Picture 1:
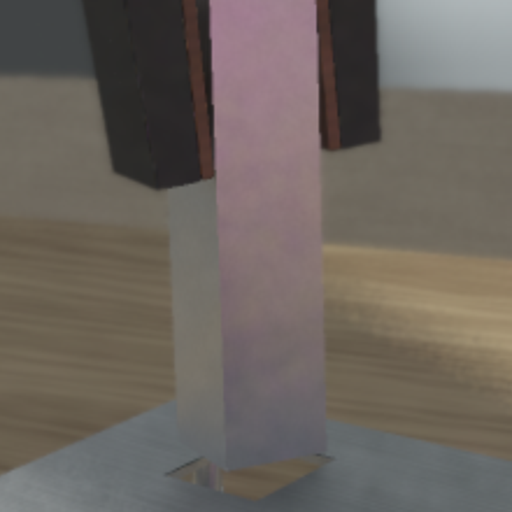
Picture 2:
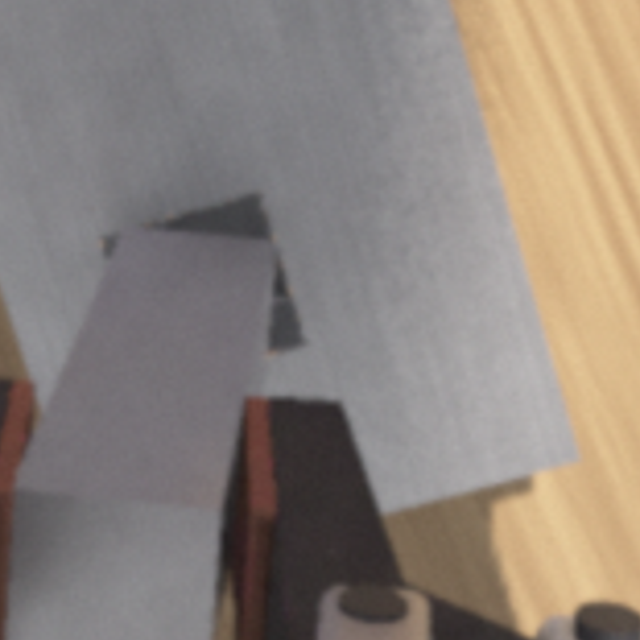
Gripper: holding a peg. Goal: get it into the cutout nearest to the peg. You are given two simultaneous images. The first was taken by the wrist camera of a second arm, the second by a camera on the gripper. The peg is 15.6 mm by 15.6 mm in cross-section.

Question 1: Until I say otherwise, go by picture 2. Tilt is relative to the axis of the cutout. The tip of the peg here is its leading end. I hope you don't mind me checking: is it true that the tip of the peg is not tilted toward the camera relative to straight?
No
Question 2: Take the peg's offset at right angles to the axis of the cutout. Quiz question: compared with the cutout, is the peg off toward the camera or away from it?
Away from it
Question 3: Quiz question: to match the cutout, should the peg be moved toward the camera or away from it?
Toward it
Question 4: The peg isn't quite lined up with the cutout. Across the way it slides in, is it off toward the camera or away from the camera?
away
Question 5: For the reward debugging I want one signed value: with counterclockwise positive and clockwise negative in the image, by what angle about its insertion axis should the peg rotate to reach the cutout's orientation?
21°
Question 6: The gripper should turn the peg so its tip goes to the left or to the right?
So the tip goes to the left.
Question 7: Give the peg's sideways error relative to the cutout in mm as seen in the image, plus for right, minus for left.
-0.8 mm
